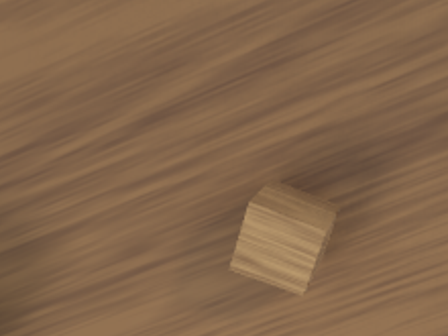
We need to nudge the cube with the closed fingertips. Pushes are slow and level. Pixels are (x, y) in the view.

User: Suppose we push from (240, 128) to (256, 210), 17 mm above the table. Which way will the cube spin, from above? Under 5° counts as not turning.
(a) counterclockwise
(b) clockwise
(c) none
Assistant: a
